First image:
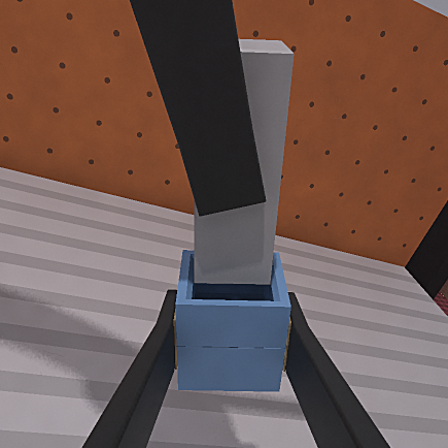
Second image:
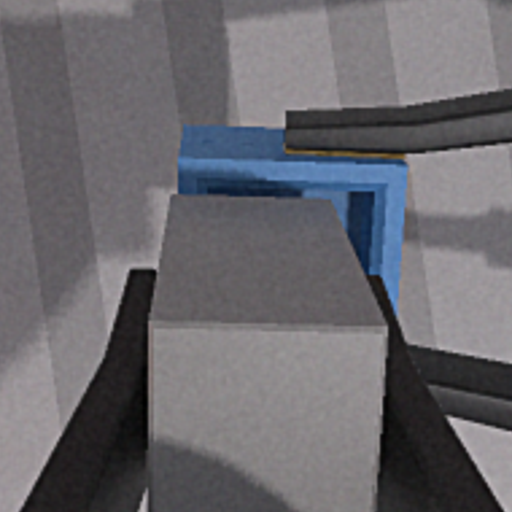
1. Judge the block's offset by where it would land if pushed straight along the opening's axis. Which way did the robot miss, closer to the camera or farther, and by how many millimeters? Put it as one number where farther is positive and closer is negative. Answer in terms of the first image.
+7.6 mm
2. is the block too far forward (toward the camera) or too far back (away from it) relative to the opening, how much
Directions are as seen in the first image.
too far back, 7.6 mm
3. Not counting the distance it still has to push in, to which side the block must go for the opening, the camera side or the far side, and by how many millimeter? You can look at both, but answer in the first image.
To the camera side, 7.6 mm.
